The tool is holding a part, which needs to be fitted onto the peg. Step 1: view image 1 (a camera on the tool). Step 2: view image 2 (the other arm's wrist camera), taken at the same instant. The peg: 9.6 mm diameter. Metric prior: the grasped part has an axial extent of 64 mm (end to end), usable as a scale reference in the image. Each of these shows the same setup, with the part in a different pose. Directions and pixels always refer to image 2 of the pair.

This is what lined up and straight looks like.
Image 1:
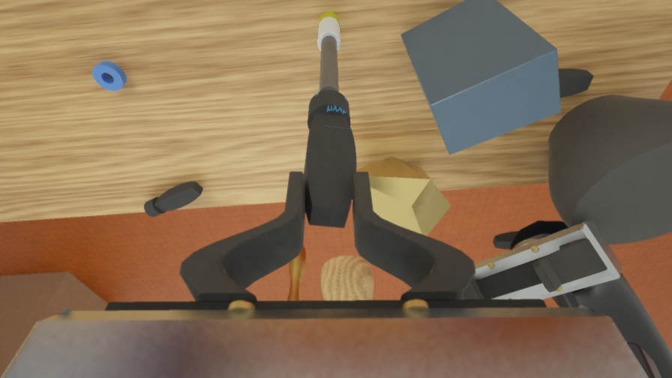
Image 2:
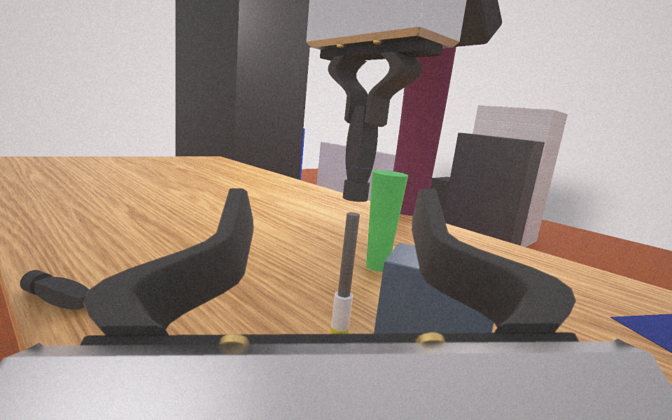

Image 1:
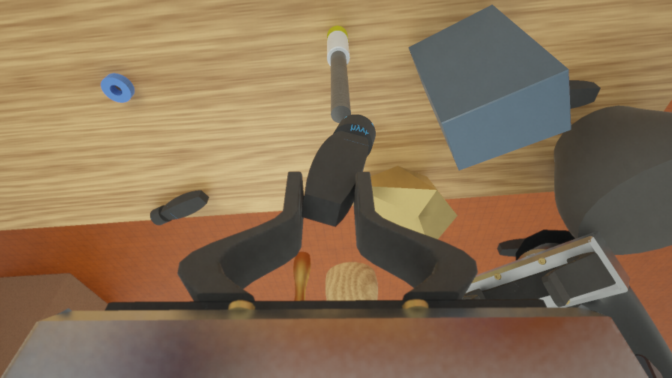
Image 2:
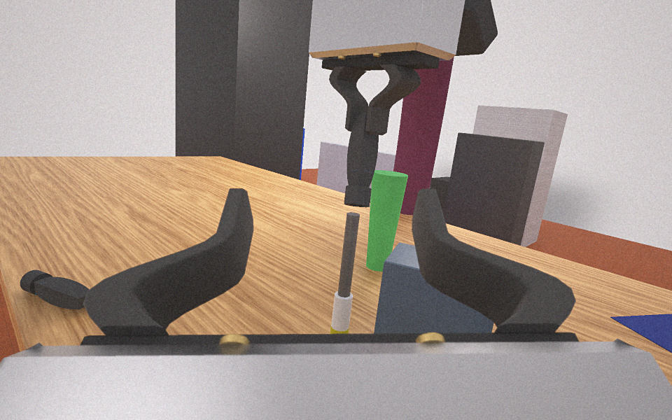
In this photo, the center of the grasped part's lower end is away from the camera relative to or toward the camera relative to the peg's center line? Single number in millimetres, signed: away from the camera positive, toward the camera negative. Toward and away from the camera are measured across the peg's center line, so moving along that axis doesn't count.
-8
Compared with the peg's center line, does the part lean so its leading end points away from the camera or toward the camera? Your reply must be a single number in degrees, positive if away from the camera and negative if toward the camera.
-19

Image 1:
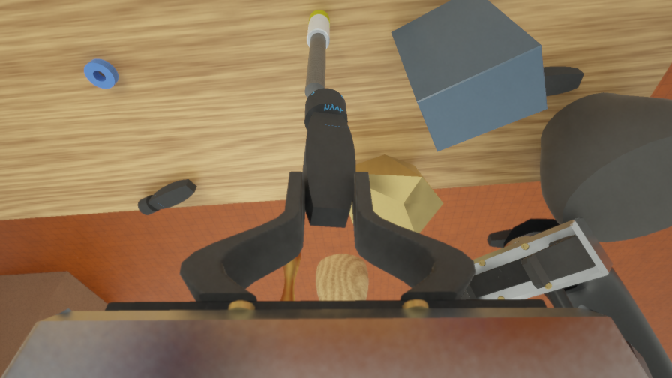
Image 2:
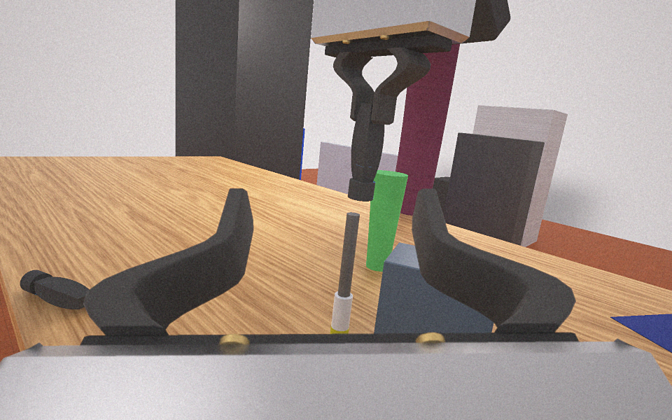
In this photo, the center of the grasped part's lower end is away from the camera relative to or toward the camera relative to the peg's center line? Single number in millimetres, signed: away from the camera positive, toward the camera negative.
-4
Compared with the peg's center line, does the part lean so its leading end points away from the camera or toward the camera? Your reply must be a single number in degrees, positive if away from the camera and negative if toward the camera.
2

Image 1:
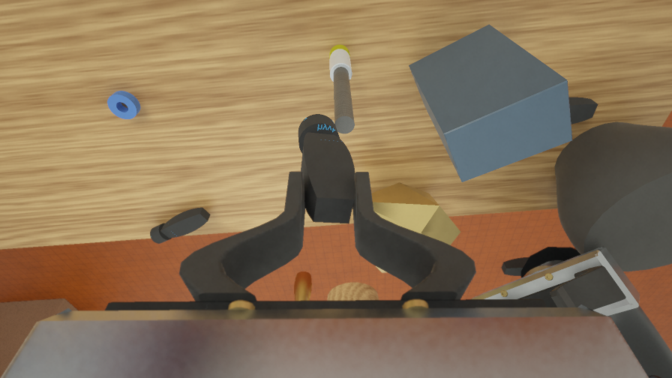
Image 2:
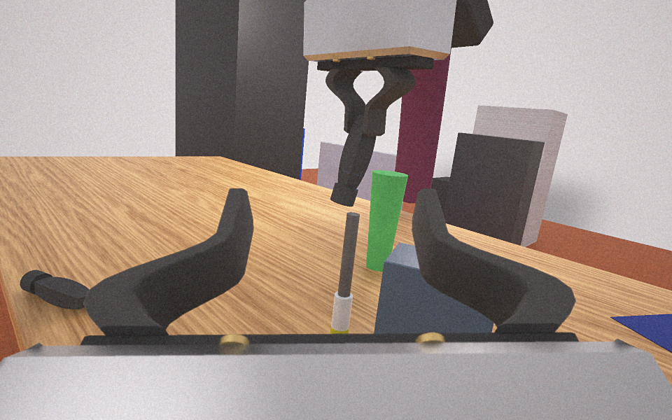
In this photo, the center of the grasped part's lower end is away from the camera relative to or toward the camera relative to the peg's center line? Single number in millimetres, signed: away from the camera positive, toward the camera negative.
9
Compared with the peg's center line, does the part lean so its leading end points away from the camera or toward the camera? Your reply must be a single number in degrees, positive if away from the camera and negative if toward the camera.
-2

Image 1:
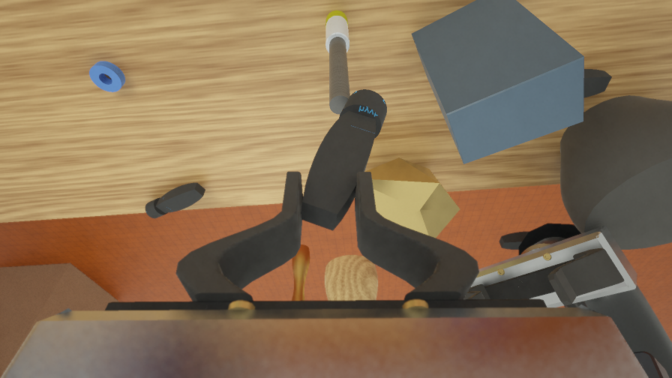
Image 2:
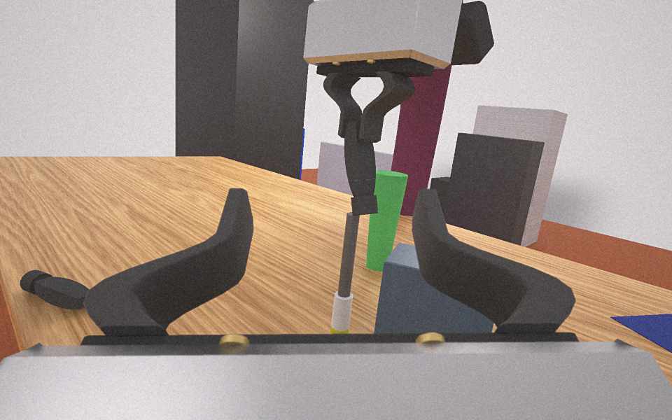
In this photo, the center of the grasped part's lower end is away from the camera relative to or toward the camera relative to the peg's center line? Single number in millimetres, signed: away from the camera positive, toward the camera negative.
-8
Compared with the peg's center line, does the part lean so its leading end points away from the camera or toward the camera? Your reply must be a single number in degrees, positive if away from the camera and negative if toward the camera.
-13
